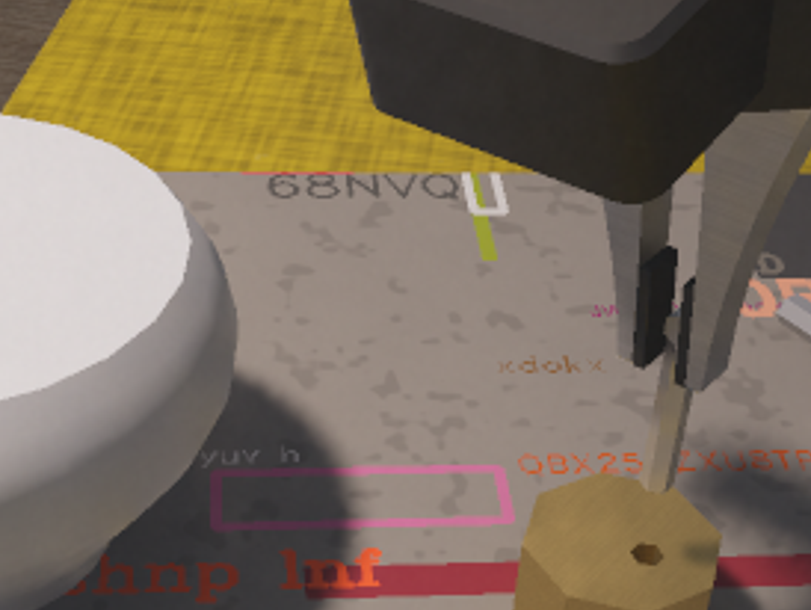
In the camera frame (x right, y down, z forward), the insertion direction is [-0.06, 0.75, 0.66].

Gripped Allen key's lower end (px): [656, 484]
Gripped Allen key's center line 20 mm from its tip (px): [673, 400]
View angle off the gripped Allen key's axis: 49 degrees
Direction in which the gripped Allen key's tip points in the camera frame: [-0.05, 0.75, 0.66]
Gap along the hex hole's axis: 17 mm
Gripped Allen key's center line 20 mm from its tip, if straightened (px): [673, 400]
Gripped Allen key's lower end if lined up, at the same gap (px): [661, 487]
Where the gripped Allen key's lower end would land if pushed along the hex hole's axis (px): [641, 551]
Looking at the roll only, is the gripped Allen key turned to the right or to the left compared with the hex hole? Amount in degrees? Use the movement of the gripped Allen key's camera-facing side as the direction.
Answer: Unclear from this view: probably between 23 degrees left and 8 degrees right. A closer look or another angle would help.
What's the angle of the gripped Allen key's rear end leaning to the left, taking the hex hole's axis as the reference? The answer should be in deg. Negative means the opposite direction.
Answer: 0
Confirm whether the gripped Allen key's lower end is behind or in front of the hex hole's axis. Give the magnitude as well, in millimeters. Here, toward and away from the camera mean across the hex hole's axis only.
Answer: Behind, 1 mm
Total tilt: 0 degrees
